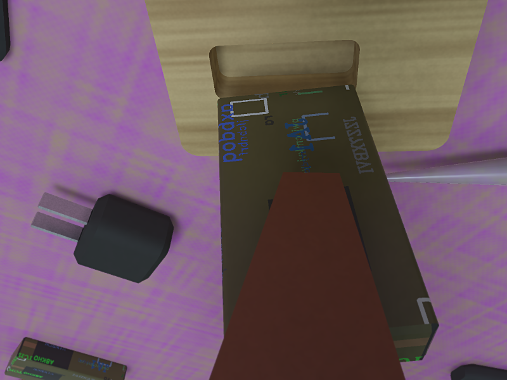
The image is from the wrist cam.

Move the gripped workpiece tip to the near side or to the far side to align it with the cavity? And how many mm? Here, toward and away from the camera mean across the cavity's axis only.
5.7 mm to the near side
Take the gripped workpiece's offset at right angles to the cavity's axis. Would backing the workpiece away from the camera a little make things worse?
Yes
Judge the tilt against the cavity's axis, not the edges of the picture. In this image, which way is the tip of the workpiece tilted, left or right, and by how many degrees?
Left, 7 degrees
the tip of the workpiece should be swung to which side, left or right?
right
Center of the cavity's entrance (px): (284, 71)
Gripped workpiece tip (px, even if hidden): (286, 109)
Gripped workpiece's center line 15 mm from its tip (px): (293, 150)
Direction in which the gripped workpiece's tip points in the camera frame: [-0.07, -0.74, 0.67]
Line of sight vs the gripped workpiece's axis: 39°
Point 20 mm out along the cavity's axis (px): (283, 122)
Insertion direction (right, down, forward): [0.05, -0.73, 0.68]
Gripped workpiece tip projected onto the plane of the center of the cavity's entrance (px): (286, 90)
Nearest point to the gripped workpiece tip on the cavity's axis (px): (283, 90)
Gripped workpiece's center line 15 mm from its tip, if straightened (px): (285, 150)
